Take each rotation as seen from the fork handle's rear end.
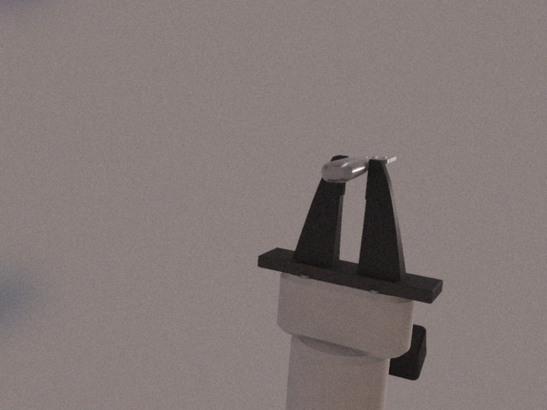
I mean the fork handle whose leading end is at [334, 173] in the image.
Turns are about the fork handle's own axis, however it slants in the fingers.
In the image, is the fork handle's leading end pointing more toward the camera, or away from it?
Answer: Toward
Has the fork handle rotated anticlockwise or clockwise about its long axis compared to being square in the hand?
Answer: Clockwise
